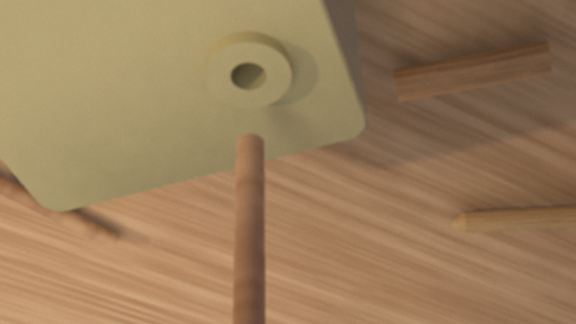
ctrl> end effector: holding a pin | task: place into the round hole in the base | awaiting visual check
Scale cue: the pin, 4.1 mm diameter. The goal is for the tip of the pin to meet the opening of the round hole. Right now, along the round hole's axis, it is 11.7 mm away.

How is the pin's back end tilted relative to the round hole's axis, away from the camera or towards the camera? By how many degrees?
towards, 1 degree
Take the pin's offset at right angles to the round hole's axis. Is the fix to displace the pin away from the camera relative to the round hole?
No
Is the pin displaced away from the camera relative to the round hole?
Yes
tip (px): x=250, y=143
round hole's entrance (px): x=248, y=76
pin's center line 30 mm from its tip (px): x=249, y=315
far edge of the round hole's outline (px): x=248, y=90
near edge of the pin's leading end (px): x=250, y=133
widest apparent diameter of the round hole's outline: 36 px
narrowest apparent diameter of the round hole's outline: 27 px
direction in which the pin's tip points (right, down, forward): [-0.02, -0.76, 0.65]
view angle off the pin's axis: 45 degrees
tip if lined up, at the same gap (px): x=248, y=131
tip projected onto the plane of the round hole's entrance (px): x=250, y=88
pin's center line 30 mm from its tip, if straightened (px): x=249, y=317
